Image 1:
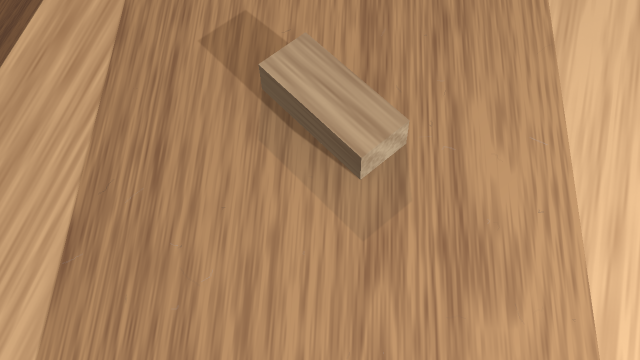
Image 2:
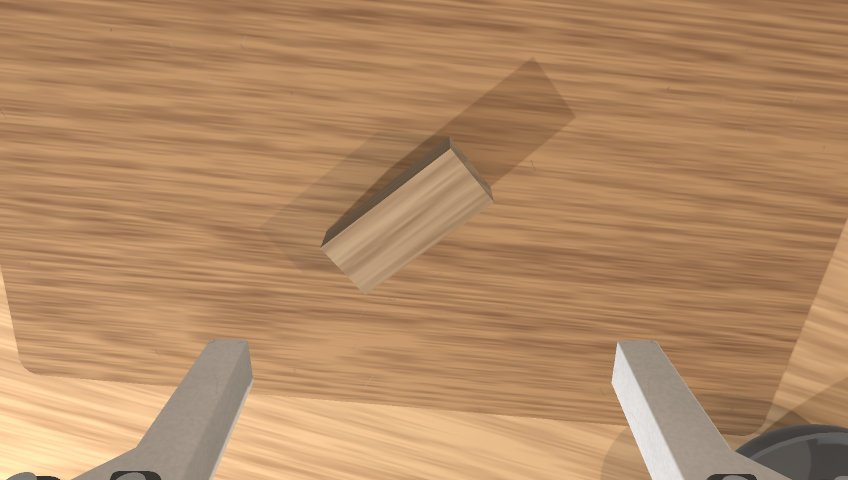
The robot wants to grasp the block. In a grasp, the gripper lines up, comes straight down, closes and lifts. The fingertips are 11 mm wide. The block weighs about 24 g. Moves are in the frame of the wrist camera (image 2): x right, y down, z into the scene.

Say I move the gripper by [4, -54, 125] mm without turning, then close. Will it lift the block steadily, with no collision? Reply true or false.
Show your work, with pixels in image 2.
Open fingertips: [346, 164] and [527, 164]
Their height above the table: 25 mm
Way in: clear.
Between the pads: nothing. They close 7 mm short of it.
Answer: false

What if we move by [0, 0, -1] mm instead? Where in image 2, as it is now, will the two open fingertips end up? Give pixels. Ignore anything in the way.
[249, 362] and [615, 363]

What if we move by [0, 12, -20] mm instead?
[216, 461] and [652, 462]

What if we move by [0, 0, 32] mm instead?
[286, 338] and [575, 339]

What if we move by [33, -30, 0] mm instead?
[416, 212] and [781, 211]
